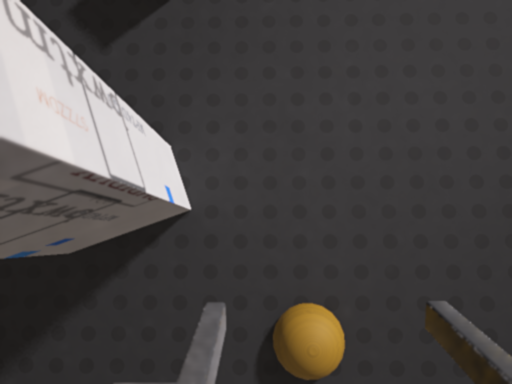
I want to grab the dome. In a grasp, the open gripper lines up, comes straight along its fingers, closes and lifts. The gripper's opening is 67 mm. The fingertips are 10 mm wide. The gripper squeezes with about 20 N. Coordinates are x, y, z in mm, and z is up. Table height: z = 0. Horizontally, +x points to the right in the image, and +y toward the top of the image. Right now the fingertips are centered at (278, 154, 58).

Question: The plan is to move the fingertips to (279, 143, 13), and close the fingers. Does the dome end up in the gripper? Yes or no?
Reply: No

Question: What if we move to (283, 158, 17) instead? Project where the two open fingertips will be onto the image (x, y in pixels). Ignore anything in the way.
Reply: (246, 287) and (392, 286)
